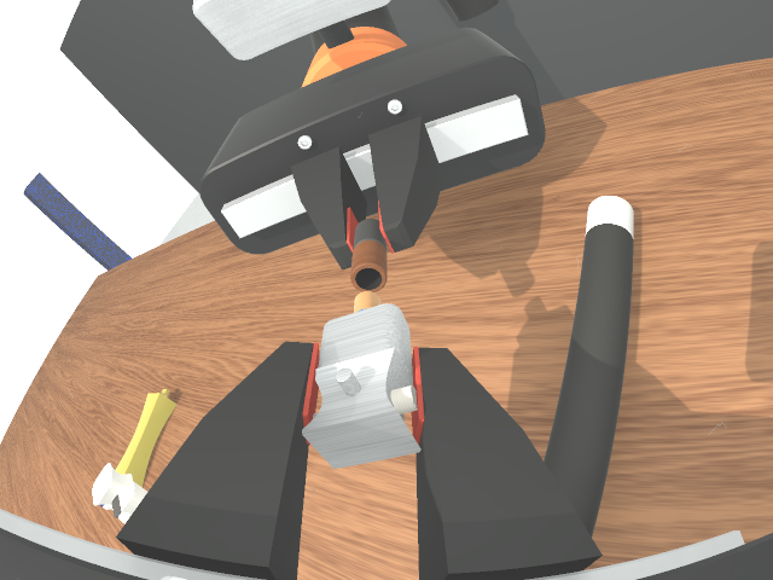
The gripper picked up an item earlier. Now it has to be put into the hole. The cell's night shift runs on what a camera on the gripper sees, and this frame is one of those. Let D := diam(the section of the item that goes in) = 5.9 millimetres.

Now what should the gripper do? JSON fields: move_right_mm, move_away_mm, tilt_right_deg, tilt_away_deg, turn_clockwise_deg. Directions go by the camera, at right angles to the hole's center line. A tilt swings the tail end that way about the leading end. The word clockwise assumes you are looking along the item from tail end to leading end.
{"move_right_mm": 0.0, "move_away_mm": 0.0, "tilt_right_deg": 0, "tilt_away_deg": 0, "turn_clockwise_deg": 0}
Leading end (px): (367, 301)
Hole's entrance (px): (368, 279)
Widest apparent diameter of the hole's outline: 27 px
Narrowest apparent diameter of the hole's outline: 22 px
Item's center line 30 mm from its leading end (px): (363, 406)
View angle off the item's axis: 37.9 degrees
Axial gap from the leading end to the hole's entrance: 8.6 mm
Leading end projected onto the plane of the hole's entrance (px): (368, 279)
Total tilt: 0.2 degrees
